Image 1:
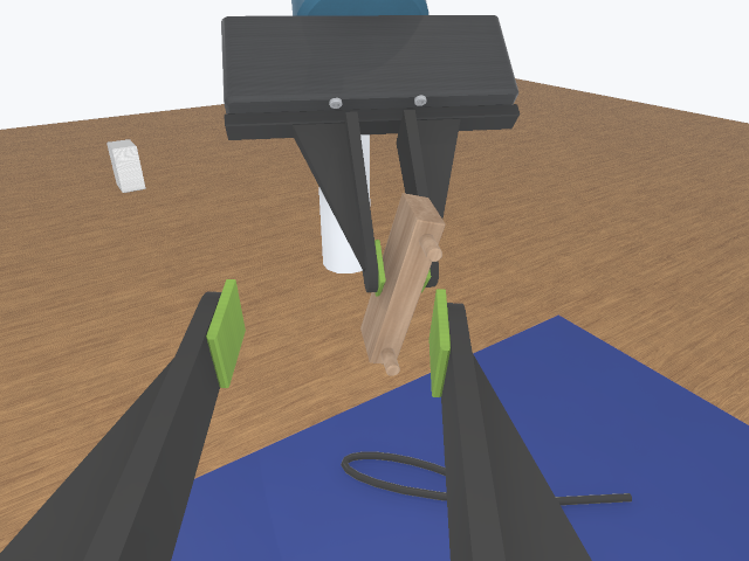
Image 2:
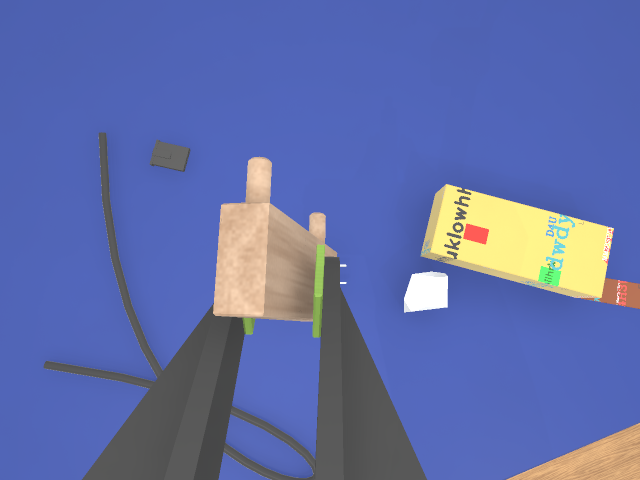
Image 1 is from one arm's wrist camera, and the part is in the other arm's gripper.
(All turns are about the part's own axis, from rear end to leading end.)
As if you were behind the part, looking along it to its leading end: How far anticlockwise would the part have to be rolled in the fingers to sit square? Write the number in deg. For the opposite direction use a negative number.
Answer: -15

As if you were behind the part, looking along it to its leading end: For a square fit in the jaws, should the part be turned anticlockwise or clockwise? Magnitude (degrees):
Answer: Clockwise, 15°
